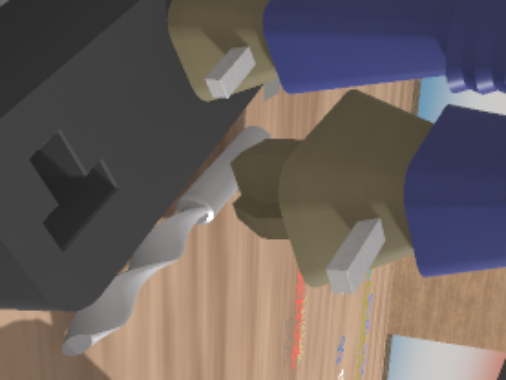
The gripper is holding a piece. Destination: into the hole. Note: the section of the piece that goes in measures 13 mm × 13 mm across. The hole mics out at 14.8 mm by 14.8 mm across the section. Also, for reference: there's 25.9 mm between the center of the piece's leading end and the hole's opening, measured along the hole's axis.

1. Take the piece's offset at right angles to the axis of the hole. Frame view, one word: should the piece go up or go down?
down
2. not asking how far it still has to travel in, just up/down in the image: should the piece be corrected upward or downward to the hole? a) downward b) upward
a
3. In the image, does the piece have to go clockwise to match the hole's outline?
No.
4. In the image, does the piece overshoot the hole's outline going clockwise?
Yes.
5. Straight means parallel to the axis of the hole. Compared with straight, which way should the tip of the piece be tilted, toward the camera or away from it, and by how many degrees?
Toward the camera, 2°
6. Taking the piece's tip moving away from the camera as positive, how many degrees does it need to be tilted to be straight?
-2°
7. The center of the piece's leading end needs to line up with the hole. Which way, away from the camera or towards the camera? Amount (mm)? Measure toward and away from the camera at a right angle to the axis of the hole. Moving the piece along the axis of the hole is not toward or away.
Towards, 2.0 mm
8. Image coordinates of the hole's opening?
(69, 182)
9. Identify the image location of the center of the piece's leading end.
(243, 180)
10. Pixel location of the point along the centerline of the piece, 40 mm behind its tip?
(492, 189)
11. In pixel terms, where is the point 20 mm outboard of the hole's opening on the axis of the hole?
(198, 187)
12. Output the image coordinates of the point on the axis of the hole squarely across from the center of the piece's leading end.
(235, 189)
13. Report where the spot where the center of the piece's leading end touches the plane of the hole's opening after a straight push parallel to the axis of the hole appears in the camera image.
(79, 174)
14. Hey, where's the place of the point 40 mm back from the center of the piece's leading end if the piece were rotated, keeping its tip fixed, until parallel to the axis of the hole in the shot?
(494, 190)
